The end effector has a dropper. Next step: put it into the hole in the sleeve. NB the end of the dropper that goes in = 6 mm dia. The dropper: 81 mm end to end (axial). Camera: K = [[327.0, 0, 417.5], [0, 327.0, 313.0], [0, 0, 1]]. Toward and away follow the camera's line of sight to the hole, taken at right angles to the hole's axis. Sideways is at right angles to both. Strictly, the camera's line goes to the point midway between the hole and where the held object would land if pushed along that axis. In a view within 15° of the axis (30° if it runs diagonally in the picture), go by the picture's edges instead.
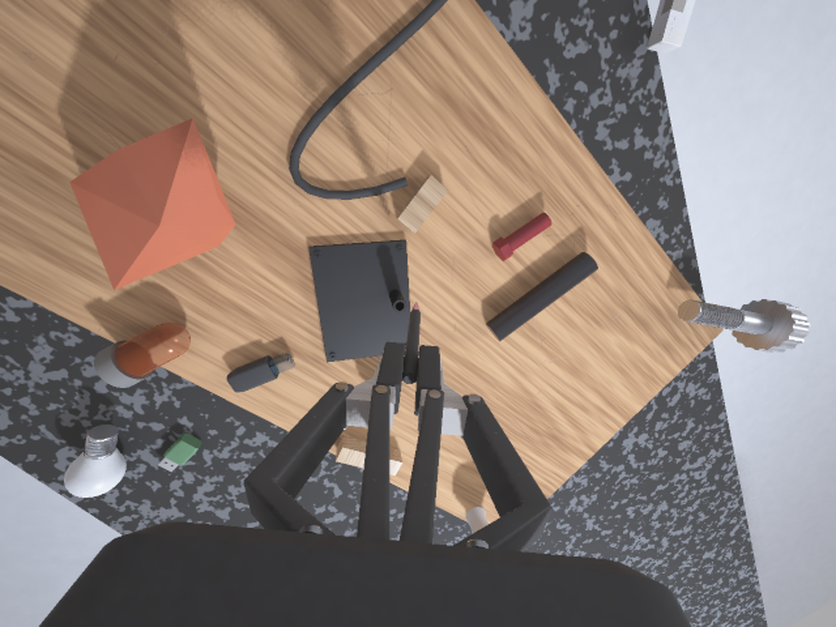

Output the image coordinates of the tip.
(416, 302)
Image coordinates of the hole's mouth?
(399, 306)
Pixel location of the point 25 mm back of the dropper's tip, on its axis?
(414, 320)
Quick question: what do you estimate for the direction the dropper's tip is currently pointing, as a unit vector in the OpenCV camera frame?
[0.04, -0.46, 0.89]
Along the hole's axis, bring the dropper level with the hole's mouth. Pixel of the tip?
(414, 298)
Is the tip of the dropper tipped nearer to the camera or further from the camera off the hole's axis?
nearer
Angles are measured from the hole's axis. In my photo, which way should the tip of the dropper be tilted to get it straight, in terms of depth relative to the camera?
Away from the camera
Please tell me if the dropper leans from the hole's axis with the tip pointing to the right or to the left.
right
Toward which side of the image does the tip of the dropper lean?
Right
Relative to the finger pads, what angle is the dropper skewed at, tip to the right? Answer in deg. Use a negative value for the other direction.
0
